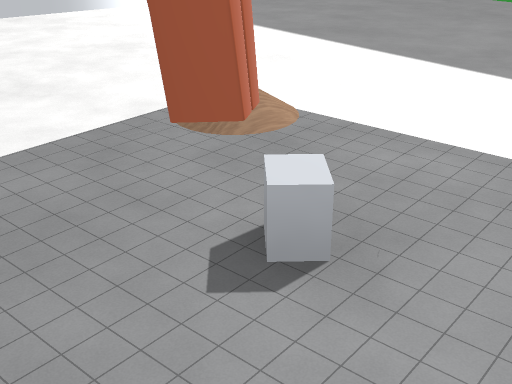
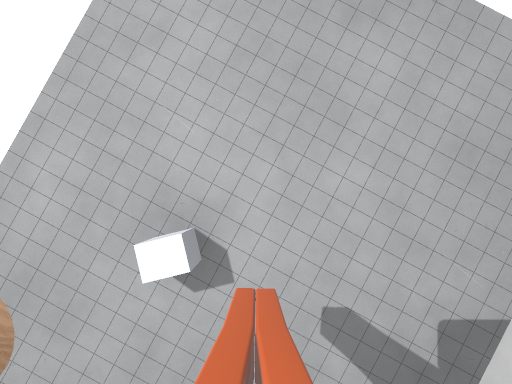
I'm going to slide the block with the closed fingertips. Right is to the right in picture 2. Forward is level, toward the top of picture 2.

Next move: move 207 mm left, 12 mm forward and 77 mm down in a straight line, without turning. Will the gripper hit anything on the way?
Yes.
